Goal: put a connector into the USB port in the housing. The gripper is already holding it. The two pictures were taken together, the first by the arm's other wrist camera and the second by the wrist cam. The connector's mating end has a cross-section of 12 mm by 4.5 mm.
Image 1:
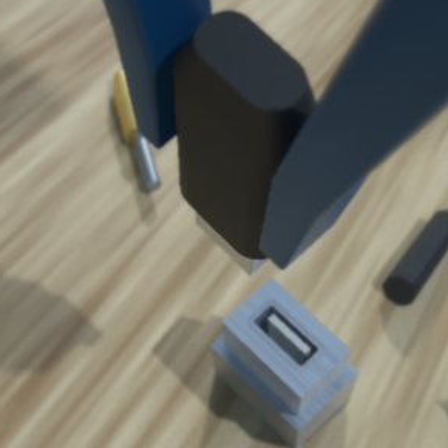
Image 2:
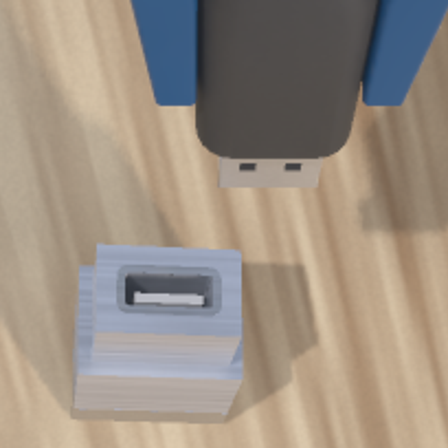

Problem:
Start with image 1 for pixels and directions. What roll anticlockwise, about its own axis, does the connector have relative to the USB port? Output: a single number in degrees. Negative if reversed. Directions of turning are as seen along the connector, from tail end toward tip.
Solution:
0
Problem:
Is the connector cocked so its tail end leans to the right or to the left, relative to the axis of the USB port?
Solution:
right
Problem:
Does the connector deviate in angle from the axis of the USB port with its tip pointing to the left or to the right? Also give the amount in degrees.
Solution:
left, 4 degrees
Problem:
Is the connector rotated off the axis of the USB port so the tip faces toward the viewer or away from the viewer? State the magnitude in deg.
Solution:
away, 5 degrees
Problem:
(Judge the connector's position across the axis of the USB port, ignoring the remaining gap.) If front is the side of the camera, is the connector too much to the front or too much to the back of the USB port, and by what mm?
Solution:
Too much to the back, 3.9 mm.
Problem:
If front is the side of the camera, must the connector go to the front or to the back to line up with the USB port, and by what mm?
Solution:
To the front, 3.9 mm.
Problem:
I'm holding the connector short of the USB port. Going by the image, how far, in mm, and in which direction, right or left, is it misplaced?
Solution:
8.8 mm, left
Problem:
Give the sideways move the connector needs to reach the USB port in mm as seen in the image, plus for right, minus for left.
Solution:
+8.8 mm
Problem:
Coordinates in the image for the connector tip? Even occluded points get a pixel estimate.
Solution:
(232, 239)
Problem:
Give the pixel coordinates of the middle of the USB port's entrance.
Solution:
(285, 335)
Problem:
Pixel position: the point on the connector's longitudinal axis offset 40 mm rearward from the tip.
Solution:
(246, 99)
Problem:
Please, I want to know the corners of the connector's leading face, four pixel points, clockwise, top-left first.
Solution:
(194, 222), (215, 203), (271, 257), (249, 277)
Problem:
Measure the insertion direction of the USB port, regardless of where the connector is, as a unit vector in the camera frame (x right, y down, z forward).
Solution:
[0.05, 0.37, 0.93]
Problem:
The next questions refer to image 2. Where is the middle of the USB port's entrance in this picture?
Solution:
(169, 290)
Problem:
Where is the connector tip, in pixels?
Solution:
(267, 171)
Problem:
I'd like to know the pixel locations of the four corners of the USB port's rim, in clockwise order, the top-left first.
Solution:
(125, 272), (212, 275), (213, 308), (125, 305)
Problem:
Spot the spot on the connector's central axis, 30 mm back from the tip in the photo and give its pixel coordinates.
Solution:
(282, 38)
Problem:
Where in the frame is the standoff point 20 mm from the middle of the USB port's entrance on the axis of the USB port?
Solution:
(184, 233)
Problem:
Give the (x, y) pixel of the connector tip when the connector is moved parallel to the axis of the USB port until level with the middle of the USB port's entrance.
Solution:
(232, 269)
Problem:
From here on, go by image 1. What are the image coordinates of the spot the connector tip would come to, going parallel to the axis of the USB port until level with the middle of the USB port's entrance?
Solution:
(237, 315)
